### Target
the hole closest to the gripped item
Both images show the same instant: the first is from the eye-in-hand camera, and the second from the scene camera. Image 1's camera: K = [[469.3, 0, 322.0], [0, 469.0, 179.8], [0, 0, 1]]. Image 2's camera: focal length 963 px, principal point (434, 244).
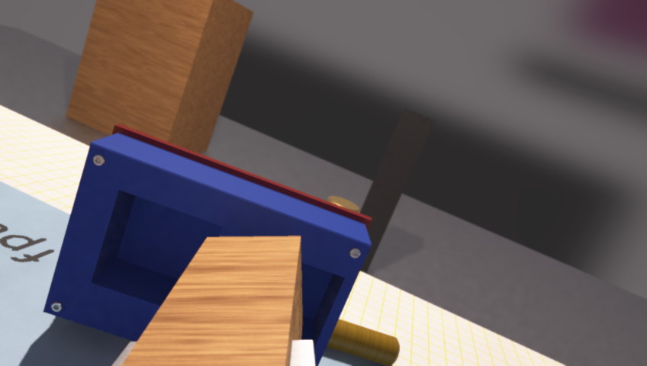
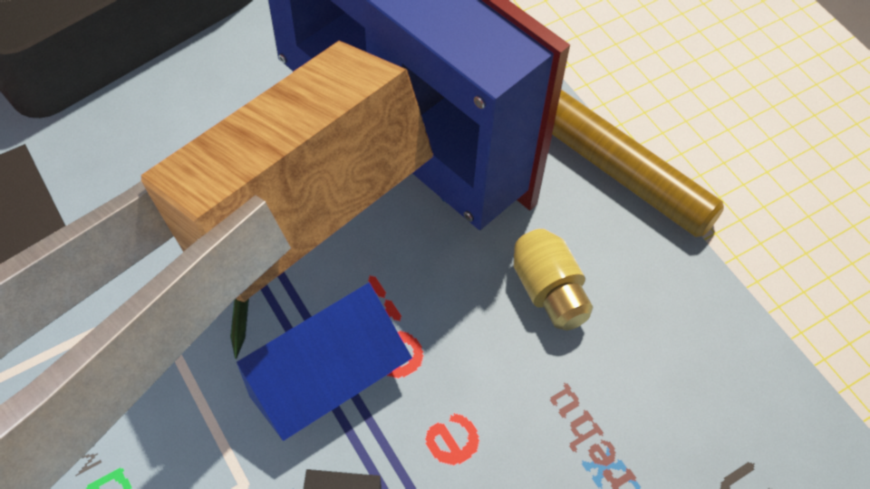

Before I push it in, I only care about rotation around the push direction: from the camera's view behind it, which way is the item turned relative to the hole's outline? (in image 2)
Counterclockwise

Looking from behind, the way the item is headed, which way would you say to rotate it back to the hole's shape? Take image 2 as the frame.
Clockwise.

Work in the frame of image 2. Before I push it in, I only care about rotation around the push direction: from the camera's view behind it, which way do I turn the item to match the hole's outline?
Clockwise

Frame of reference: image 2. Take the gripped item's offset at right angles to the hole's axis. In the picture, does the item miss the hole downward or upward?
It misses upward in the picture.
